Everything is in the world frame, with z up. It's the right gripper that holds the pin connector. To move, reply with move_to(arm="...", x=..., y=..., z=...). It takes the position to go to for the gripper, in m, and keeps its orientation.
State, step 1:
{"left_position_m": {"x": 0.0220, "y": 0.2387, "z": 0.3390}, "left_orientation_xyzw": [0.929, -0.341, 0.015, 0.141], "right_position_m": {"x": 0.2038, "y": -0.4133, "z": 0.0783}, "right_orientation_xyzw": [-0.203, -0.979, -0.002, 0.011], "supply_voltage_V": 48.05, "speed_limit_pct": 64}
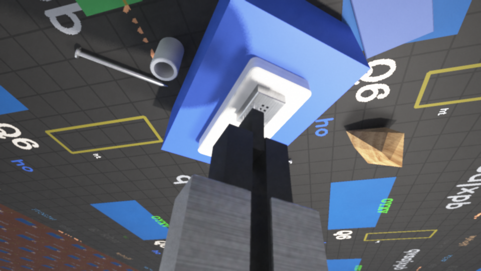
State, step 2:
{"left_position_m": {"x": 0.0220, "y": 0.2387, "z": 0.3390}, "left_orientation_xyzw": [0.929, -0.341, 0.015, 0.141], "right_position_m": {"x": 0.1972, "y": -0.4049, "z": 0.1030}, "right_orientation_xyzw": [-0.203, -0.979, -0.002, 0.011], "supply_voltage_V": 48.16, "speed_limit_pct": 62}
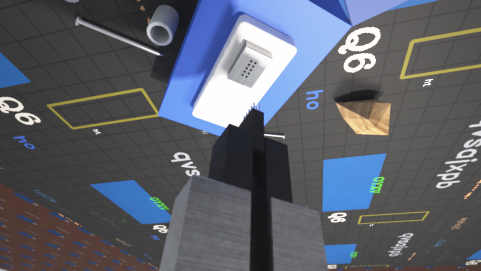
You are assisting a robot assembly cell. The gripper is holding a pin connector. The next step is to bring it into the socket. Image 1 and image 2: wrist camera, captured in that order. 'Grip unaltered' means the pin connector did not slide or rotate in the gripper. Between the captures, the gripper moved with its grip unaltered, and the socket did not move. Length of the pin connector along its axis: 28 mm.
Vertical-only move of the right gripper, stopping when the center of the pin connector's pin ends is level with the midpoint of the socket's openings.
move_to(arm="right", x=0.1972, y=-0.4049, z=0.0755)

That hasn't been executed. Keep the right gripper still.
move_to(arm="right", x=0.1972, y=-0.4049, z=0.1030)
